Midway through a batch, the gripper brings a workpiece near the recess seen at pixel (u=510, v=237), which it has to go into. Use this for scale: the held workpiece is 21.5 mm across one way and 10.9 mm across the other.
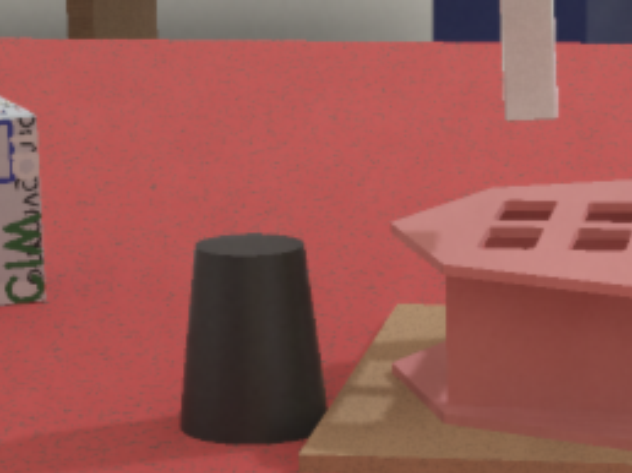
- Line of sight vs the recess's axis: 78°
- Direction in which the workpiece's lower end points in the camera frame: [0.06, 0.94, 0.35]
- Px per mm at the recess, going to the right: 4.8
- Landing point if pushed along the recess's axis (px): [530, 230]
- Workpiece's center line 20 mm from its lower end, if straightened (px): [531, 15]
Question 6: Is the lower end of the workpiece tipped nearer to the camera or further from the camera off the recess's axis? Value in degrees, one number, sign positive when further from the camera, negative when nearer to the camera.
-1
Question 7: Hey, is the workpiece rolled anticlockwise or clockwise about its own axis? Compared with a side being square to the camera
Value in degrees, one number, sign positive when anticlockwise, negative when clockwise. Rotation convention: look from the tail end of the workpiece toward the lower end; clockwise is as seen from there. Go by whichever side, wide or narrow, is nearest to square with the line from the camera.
0
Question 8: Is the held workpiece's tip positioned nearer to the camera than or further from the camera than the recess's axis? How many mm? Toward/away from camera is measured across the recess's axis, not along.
Unclear from this view: probably between 5.0 mm further and 16.0 mm further. I'd look again from closer, or from another side.
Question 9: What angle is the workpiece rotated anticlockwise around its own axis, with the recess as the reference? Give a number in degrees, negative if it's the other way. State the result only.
6
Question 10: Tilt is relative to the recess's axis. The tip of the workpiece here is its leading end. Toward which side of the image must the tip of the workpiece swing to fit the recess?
Left
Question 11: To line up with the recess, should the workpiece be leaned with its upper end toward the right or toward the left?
Its upper end should be leaned toward the right.
